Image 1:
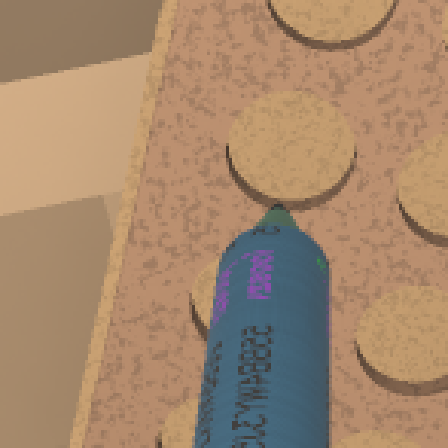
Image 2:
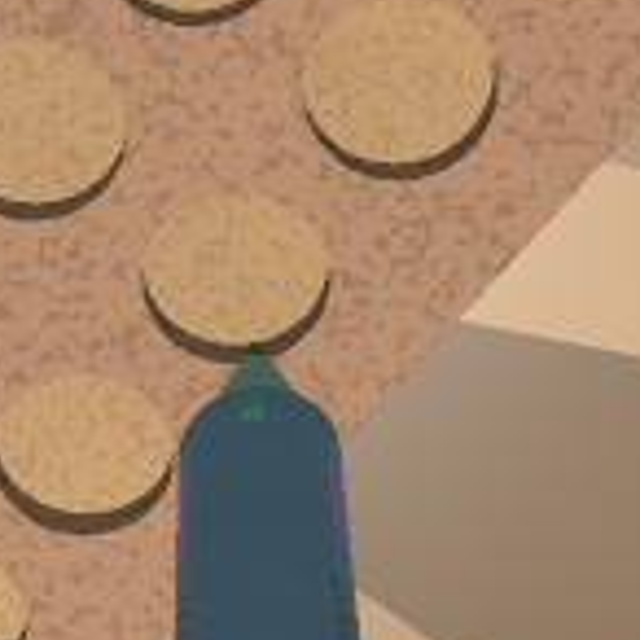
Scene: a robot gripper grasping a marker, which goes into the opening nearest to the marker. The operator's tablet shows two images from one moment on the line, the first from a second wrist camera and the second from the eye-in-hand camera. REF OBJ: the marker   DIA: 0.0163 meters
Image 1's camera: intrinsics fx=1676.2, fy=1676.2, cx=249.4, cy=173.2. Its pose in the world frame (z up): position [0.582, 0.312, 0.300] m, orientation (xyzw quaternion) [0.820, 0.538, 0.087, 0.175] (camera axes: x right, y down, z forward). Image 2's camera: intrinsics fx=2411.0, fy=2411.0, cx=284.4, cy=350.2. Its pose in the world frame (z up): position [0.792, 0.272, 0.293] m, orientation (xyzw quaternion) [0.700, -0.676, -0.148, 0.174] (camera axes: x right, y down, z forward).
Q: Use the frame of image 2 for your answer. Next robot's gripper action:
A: It's lined up and straight, so guide it straight in.
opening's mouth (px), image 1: [290, 152]
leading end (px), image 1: [279, 207]
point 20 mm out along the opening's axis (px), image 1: [287, 199]
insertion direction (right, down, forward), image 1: [0.05, -0.38, 0.92]
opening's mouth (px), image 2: [236, 279]
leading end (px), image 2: [255, 349]
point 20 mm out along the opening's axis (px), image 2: [238, 356]
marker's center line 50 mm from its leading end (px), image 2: [265, 596]
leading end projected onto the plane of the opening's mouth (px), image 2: [252, 273]
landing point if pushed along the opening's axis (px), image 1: [282, 160]
